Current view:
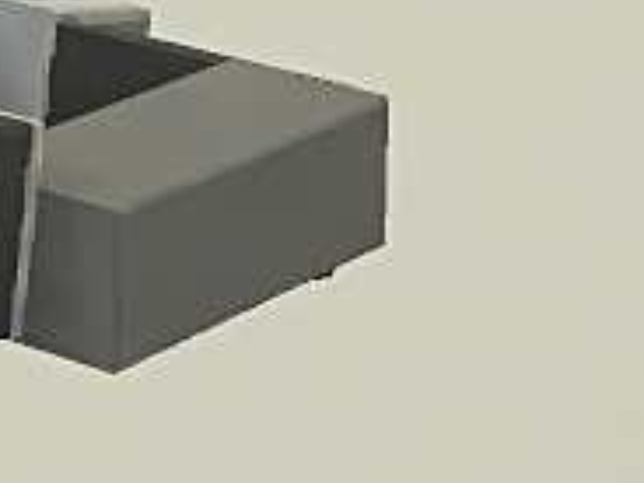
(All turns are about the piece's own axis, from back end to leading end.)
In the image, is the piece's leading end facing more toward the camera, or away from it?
Toward
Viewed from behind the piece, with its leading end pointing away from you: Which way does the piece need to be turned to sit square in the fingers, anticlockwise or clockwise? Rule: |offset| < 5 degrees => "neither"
Anticlockwise
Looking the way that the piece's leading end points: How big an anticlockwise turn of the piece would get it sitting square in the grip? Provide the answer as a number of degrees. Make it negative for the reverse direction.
+10
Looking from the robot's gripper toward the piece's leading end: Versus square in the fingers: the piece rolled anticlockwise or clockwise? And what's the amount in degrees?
10 degrees clockwise
